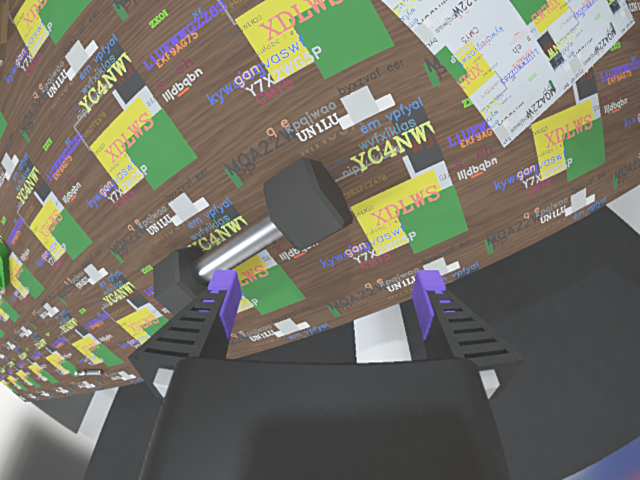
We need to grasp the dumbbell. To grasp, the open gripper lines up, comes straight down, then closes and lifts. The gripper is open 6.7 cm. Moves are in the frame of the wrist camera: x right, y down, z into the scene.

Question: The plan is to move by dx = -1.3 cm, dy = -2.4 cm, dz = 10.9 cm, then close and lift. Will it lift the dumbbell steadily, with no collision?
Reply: No.
